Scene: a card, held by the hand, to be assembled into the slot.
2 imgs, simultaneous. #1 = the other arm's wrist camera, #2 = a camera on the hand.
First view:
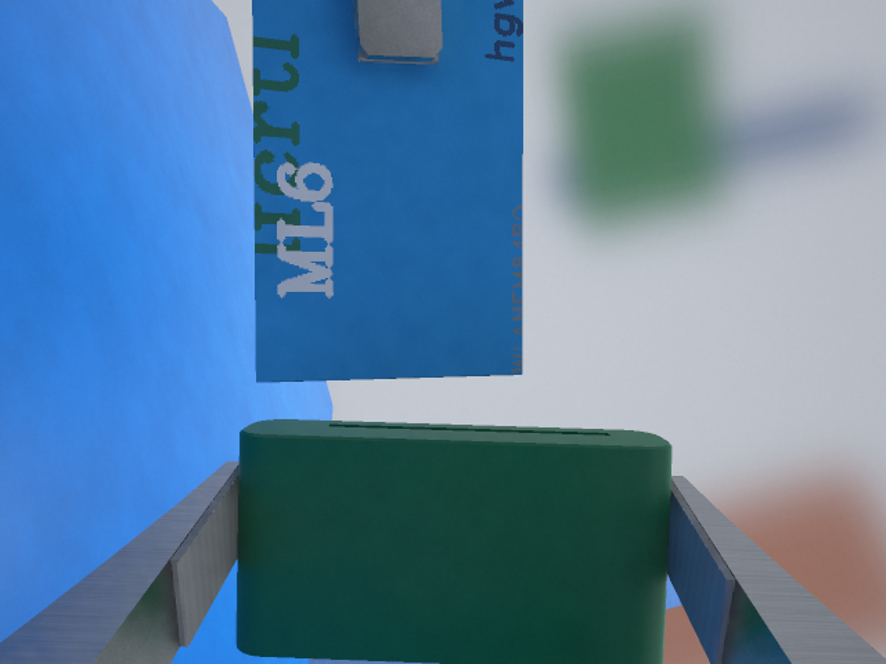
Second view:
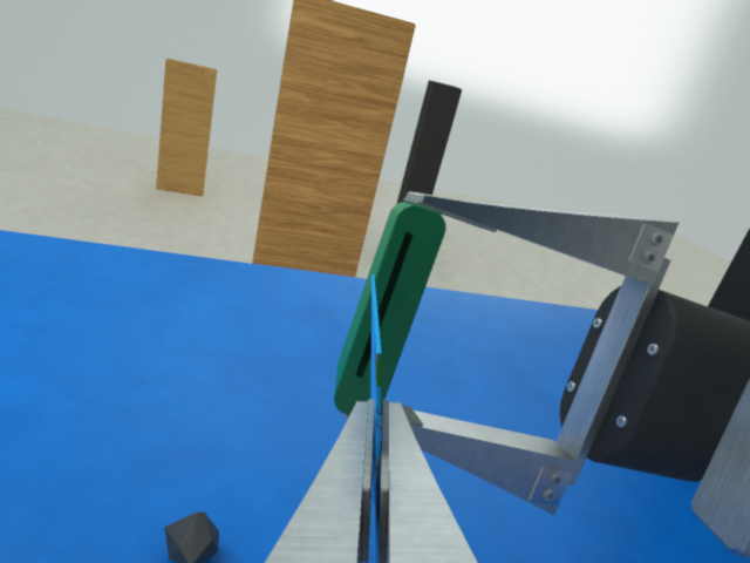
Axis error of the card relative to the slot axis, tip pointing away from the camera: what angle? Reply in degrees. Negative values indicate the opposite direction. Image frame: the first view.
0

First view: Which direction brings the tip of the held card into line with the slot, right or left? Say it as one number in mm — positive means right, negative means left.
14.4

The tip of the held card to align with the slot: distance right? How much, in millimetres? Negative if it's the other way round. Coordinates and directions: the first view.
14.4

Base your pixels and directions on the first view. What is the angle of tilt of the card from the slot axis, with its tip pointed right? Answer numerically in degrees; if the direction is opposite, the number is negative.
2

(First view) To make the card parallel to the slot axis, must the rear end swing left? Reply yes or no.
No

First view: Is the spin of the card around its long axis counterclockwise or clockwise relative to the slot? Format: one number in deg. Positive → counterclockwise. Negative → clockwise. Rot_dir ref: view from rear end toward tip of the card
19

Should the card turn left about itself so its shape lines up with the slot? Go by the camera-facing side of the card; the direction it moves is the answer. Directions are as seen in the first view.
Yes

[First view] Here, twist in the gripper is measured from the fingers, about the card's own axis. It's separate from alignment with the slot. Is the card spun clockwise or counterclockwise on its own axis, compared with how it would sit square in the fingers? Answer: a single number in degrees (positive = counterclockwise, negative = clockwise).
2
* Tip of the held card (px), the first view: [397, 378]
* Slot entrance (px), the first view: [468, 429]
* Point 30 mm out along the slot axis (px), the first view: [472, 279]
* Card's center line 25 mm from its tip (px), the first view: [396, 252]
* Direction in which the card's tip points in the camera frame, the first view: [0.00, 1.00, 0.03]
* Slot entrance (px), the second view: [383, 306]
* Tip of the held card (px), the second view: [372, 350]
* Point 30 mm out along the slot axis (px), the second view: [388, 326]
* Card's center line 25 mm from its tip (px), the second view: [373, 376]
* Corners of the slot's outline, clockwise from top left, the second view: [405, 231], [413, 234], [362, 378], [355, 375]
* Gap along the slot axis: 9.9 mm
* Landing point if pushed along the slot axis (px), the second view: [371, 343]
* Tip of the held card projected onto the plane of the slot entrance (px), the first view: [395, 427]
